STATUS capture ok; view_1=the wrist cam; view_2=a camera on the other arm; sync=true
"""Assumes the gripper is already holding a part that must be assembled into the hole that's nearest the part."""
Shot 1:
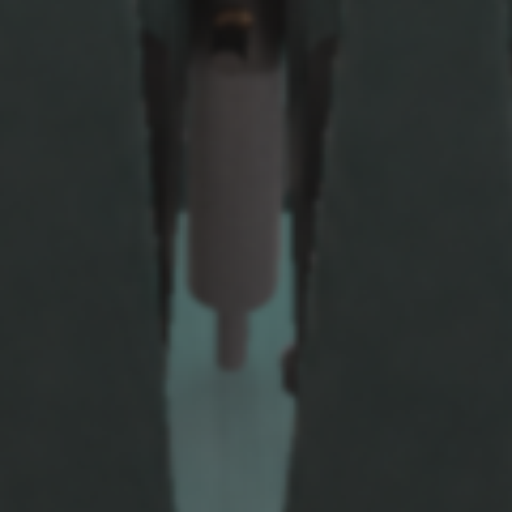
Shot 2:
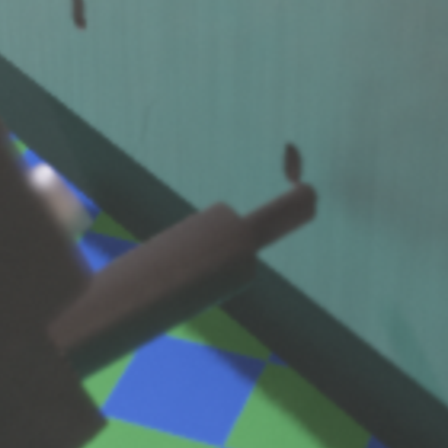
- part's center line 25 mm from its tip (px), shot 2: [86, 328]
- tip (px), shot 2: [309, 200]
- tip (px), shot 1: [232, 348]
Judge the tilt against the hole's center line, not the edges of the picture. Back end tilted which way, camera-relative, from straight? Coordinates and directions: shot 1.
Away from the camera.
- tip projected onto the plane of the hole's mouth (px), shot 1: [231, 365]
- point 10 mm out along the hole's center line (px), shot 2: [209, 204]
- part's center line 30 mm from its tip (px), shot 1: [237, 45]
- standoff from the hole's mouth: 2.1 mm
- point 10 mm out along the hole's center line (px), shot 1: [303, 285]
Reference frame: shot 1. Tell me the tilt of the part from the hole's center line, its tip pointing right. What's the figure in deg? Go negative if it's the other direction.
1
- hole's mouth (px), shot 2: [292, 164]
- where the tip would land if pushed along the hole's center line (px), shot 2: [326, 192]
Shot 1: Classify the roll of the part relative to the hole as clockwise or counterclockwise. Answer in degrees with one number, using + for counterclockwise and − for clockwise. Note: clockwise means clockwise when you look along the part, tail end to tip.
-8
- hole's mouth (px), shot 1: [298, 369]
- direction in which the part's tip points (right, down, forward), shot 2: [0.77, -0.41, 0.50]
